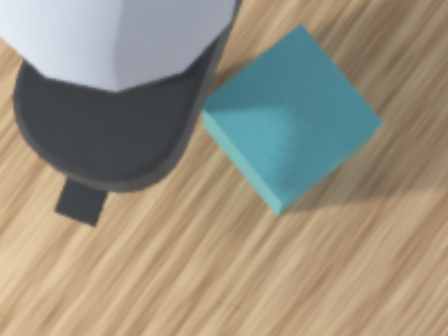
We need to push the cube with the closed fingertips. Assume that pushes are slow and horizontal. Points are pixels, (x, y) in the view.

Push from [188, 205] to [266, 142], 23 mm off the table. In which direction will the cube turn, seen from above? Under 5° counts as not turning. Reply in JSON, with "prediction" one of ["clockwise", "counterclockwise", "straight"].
{"prediction": "straight"}

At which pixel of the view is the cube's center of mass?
[288, 124]

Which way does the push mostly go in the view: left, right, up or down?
right
